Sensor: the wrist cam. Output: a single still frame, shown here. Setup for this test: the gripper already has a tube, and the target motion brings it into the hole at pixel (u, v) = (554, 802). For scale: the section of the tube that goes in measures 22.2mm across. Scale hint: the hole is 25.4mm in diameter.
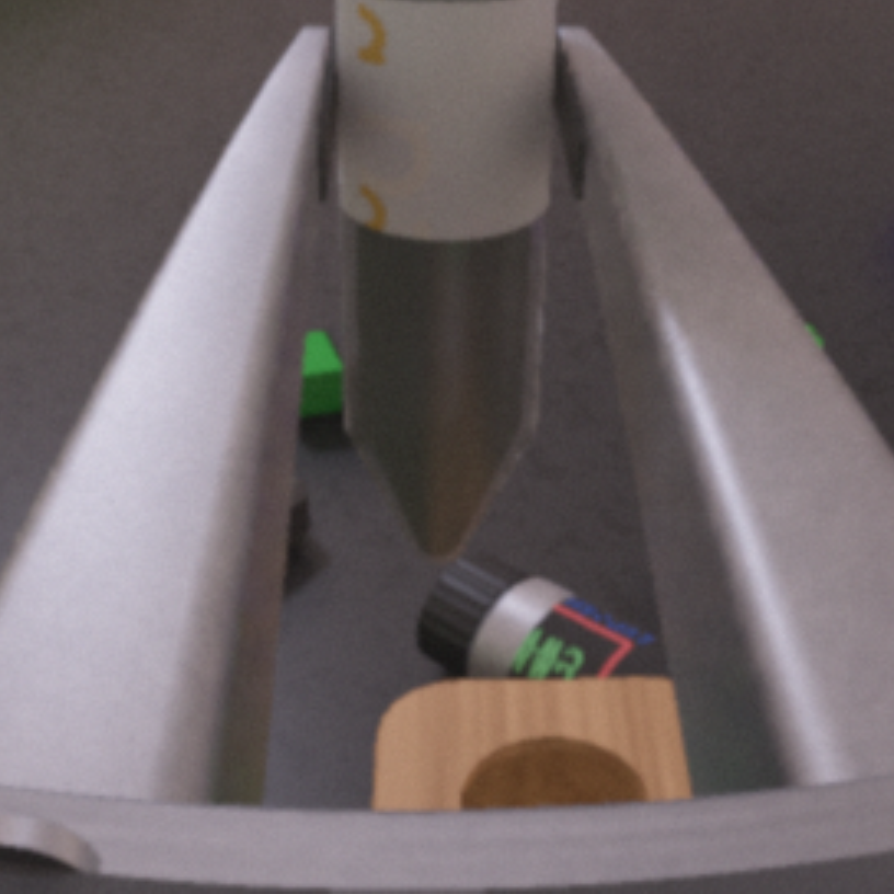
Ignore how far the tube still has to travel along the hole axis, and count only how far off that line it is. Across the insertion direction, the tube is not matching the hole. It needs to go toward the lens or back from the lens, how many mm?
Toward the lens, 9.1 mm.
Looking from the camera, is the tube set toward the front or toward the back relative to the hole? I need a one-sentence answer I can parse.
It is set toward the back.
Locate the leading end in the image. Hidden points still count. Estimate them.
(438, 549)
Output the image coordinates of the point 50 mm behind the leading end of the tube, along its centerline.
(444, 179)
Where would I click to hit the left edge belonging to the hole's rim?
(459, 797)
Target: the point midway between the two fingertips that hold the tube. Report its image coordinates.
(444, 49)
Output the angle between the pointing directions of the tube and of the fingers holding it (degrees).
98 degrees
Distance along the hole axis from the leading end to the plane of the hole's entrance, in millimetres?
37.4 mm
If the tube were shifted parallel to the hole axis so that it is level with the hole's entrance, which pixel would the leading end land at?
(433, 748)
